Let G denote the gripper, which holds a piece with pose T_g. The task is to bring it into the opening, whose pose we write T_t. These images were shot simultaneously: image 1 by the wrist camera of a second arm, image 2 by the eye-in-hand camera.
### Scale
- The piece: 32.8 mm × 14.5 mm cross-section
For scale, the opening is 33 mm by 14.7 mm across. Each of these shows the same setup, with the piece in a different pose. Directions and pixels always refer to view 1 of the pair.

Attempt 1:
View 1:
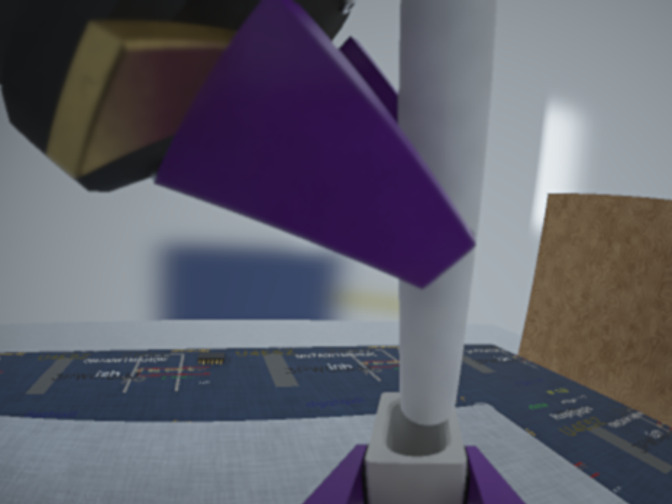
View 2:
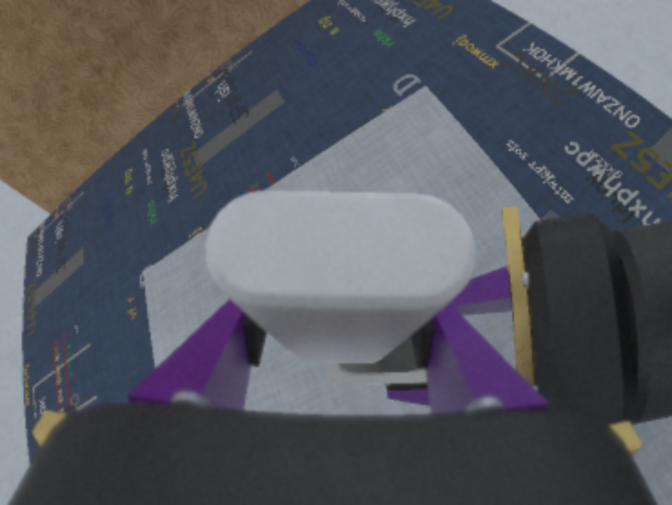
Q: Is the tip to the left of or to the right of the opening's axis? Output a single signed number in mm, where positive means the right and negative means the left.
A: +2.7
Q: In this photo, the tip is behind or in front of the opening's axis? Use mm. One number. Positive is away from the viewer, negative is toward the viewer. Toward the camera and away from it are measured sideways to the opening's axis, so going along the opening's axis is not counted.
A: +11.5
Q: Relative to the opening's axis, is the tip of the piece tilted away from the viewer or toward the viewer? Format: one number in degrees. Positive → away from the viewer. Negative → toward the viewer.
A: +27
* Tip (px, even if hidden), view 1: (427, 381)
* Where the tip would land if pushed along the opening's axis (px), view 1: (426, 404)

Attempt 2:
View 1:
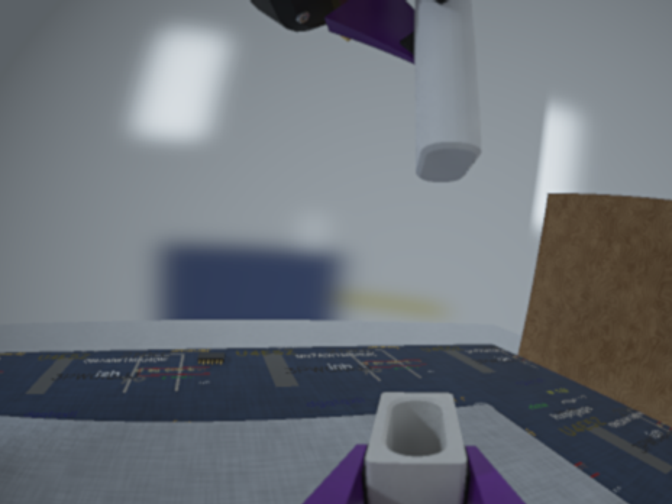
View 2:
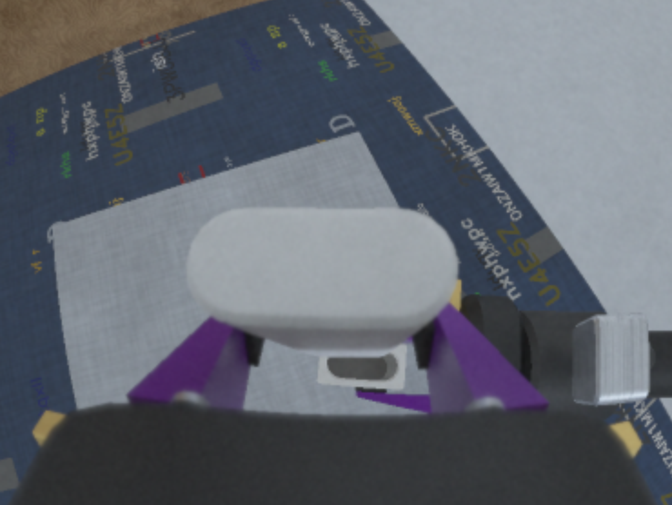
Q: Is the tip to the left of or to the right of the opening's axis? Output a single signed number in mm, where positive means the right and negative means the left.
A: +6.2
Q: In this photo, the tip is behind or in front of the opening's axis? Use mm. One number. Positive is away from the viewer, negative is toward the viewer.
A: +10.1
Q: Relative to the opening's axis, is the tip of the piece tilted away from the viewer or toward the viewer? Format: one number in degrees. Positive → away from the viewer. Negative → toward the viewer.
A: -4
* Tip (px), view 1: (445, 167)
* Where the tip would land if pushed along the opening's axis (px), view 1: (439, 406)

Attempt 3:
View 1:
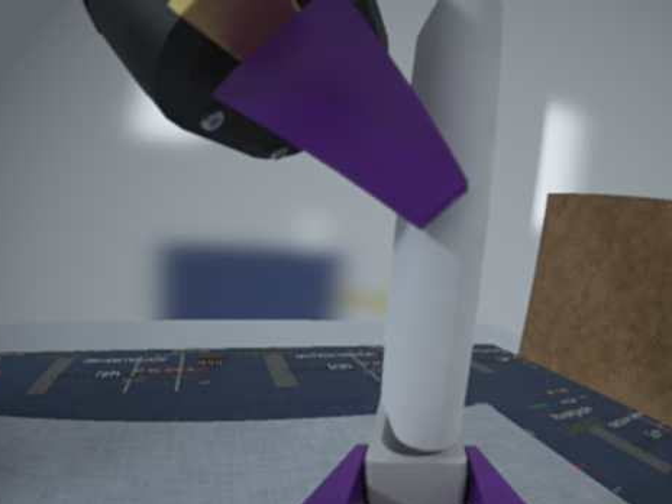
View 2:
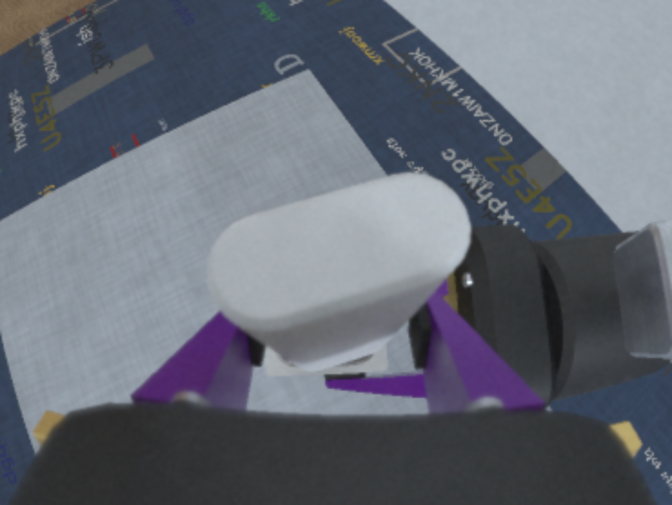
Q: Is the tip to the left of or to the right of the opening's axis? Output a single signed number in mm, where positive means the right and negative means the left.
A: -0.2
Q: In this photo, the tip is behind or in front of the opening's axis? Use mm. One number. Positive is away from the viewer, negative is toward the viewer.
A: -4.6
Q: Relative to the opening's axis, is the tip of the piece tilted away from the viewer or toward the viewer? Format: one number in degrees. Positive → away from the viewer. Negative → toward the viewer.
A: +1
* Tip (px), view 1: (415, 418)
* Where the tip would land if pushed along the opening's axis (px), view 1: (415, 429)

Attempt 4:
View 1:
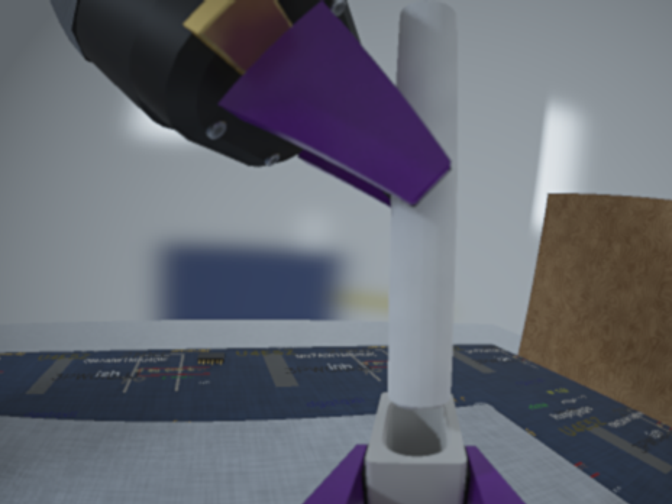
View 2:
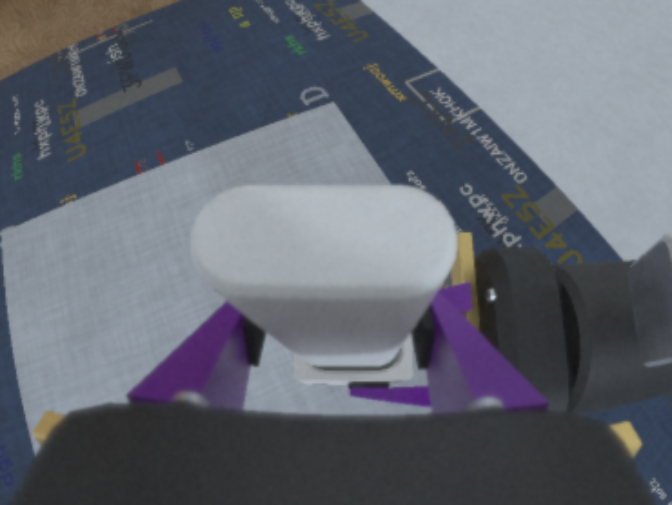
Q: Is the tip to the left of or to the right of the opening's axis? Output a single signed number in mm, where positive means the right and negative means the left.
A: +0.6
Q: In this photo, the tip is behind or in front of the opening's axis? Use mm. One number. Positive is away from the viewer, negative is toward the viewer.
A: +2.3
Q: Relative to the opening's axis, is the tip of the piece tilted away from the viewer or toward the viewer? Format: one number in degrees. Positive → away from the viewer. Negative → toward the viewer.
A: -3
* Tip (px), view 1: (419, 388)
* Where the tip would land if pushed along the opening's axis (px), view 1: (419, 417)

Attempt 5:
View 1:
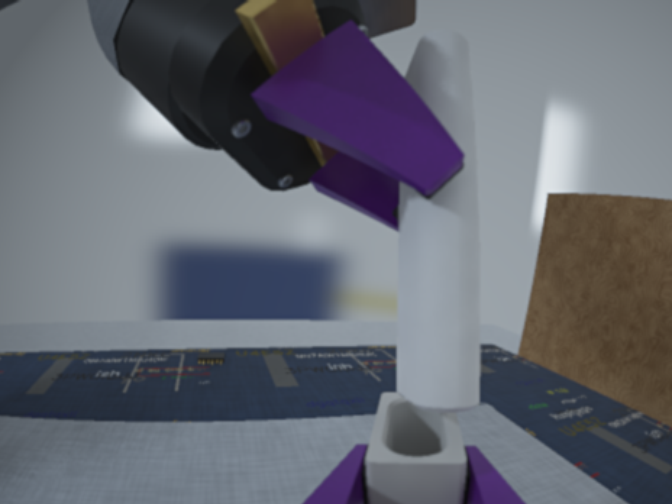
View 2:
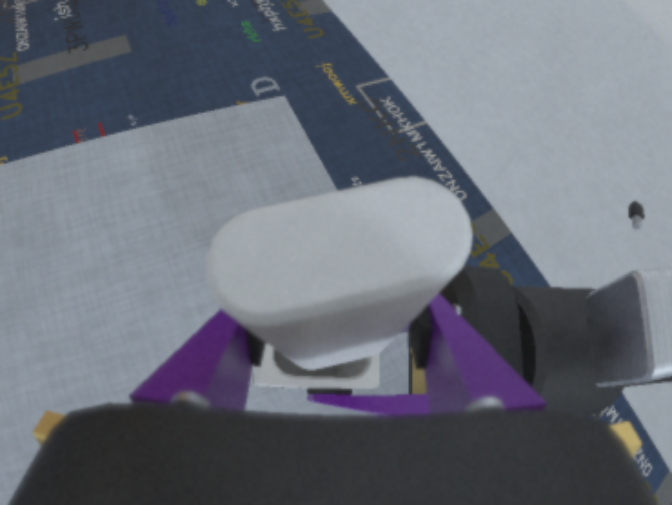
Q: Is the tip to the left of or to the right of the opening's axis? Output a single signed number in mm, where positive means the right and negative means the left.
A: +4.2
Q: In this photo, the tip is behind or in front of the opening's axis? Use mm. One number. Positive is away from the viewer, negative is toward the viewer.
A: -3.7
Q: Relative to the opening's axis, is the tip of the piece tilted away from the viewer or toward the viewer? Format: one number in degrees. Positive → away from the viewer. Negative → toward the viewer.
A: -14
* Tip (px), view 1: (433, 400)
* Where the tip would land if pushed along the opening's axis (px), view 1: (432, 428)
